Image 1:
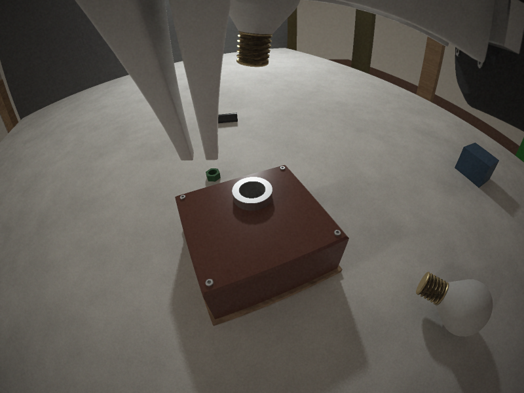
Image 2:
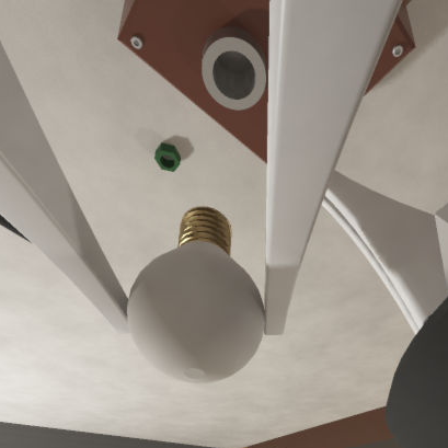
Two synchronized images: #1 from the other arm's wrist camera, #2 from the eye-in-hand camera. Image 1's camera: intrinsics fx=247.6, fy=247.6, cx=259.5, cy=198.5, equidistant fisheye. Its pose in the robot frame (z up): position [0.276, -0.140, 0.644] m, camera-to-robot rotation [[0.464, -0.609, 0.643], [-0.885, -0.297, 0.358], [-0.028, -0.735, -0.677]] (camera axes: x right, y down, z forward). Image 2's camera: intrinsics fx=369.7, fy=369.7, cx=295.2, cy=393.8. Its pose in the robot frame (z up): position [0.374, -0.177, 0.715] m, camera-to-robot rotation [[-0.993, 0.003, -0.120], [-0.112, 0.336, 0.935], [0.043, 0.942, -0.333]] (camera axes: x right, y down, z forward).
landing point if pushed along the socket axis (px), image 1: x=257, y=181
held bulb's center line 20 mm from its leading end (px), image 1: x=256, y=25
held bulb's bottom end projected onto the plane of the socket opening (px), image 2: x=213, y=76
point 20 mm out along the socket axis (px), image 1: x=250, y=163
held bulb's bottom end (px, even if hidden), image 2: x=206, y=227
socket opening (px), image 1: x=252, y=189
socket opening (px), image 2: x=234, y=76
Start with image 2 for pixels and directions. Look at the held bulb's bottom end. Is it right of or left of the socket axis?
left
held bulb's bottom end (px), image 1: x=252, y=62
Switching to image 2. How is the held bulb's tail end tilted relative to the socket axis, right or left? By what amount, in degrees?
1° left
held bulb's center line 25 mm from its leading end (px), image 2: x=202, y=282
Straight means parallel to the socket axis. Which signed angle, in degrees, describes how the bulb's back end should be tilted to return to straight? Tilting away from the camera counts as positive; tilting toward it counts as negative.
+9°
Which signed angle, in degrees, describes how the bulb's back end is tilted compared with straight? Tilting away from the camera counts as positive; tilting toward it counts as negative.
-9°
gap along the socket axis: 78.1 mm
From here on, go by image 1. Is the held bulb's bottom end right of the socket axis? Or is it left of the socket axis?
right
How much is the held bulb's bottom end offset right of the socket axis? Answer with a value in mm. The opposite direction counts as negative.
3.7
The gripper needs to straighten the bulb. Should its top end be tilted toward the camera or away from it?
away
